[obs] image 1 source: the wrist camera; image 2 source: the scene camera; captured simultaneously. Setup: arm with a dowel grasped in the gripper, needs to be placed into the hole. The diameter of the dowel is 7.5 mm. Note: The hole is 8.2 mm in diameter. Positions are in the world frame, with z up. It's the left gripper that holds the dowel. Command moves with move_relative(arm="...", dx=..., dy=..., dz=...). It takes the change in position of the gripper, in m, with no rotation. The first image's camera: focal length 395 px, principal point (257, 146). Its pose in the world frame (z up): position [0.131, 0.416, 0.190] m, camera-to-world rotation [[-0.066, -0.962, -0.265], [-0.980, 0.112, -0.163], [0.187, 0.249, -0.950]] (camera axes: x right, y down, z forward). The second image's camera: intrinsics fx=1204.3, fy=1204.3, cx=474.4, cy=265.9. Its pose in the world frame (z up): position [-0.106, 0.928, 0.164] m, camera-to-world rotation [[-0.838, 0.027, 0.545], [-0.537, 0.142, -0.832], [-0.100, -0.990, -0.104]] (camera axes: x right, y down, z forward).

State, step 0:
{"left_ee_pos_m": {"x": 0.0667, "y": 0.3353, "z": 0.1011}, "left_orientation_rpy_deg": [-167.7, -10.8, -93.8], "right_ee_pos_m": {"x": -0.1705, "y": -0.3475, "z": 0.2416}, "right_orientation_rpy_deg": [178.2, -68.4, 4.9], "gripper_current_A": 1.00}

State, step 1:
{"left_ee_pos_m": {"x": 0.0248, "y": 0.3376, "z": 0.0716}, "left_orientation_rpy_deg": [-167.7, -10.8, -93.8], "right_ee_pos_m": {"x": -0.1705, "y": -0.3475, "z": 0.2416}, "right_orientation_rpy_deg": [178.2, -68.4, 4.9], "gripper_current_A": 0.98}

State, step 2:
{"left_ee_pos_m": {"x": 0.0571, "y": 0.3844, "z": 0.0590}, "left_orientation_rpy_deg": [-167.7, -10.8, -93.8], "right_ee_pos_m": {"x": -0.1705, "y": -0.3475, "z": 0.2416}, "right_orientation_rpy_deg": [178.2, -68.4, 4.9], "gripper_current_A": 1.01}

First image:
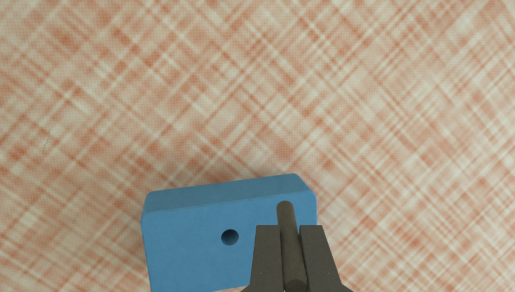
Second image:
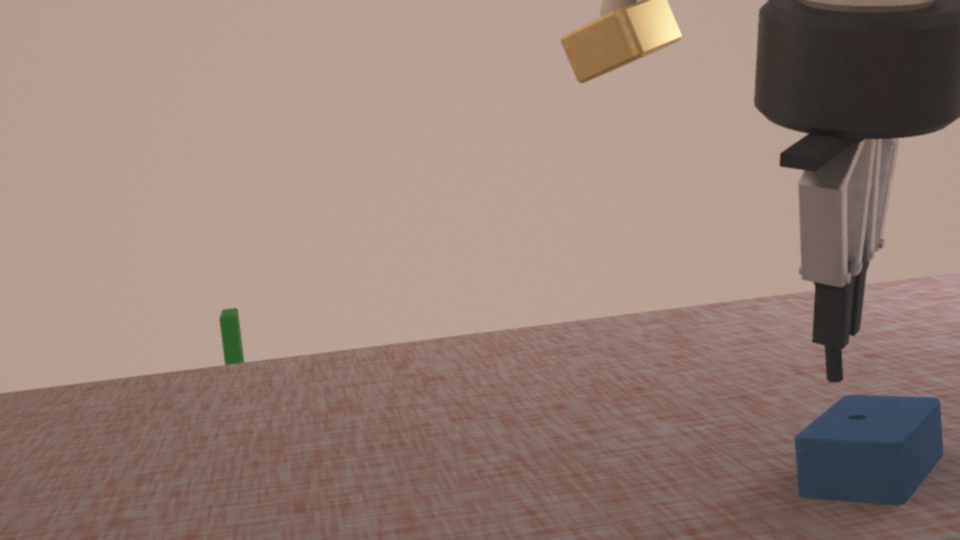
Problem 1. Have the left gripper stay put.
move_relative(arm="left", dx=0.0000, dy=0.0000, dz=0.0000)

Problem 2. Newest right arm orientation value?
[178.2, -68.4, 4.9]
